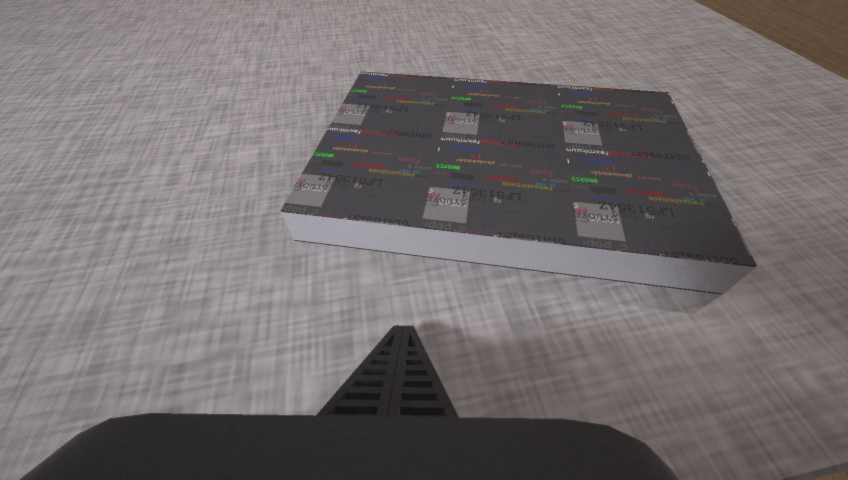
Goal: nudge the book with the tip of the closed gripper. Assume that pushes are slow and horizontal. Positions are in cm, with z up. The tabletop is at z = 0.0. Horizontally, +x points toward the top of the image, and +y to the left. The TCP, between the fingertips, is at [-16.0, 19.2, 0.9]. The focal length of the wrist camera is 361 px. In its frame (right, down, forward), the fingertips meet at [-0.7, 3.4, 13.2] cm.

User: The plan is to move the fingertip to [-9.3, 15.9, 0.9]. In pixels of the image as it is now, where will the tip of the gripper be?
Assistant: [476, 203]

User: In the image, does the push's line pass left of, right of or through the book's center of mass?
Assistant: Through it

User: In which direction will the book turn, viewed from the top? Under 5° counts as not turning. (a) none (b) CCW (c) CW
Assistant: a

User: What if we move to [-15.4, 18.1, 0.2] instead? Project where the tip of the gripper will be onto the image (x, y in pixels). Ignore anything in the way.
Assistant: [433, 325]

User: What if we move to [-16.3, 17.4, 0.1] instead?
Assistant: [451, 351]
